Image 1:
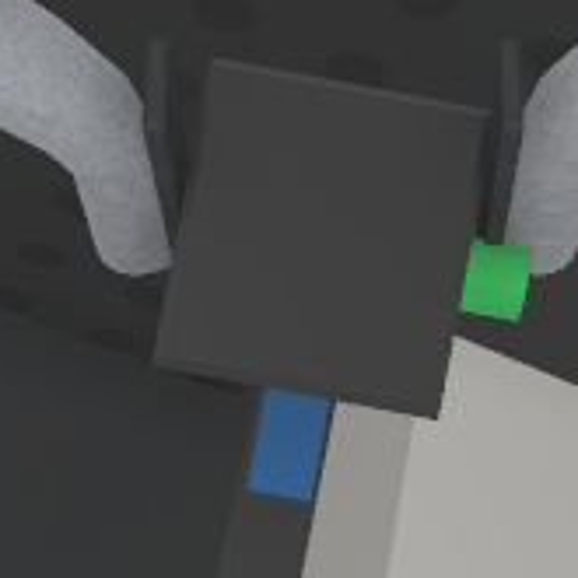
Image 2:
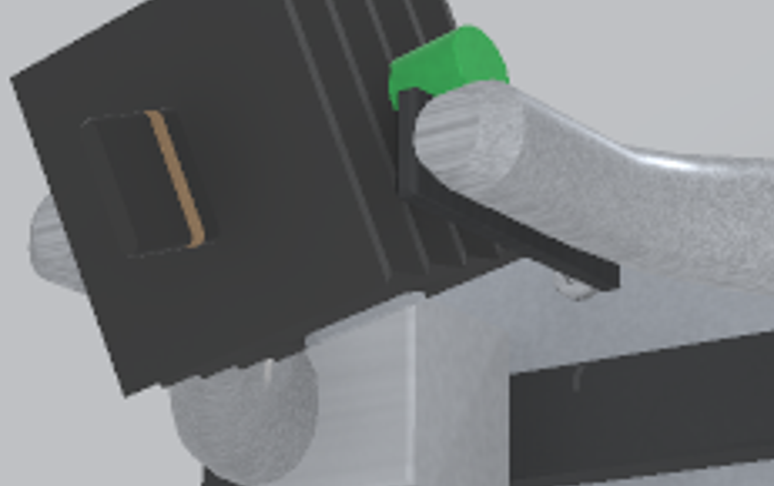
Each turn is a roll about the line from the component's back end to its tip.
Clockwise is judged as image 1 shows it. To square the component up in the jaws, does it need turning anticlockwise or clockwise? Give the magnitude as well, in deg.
11° anticlockwise
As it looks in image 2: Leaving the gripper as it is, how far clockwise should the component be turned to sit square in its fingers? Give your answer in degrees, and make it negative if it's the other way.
11
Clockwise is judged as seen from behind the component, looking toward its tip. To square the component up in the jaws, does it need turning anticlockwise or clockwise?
anticlockwise
